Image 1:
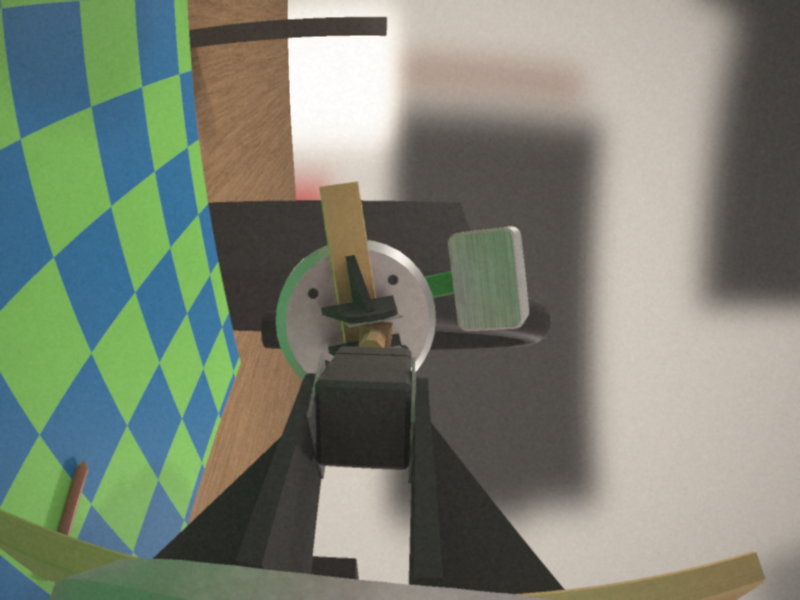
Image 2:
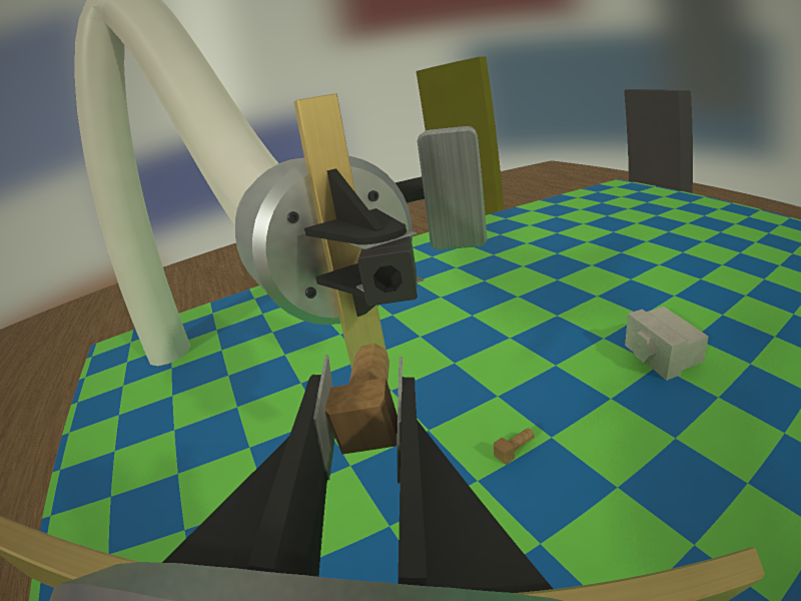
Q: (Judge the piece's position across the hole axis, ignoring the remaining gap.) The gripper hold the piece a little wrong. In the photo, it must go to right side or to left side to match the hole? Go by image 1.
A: Right side
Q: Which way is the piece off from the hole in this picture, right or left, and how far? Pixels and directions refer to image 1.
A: Left, 4 mm
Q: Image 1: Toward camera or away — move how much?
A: 4 mm toward the camera.
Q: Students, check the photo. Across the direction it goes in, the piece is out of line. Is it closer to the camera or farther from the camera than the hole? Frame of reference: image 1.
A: Farther
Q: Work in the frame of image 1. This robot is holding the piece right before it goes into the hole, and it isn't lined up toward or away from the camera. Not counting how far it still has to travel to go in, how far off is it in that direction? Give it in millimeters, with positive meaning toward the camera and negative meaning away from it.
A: -4 mm
